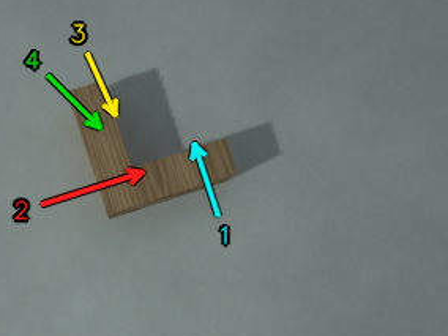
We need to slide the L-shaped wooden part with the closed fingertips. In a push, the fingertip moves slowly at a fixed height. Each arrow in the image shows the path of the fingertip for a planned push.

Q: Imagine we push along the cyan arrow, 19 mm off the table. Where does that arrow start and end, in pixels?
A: From (218, 214) to (194, 144)

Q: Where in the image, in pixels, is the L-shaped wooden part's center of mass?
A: (138, 162)

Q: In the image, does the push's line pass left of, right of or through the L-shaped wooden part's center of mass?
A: Right of it

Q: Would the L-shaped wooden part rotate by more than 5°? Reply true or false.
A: true
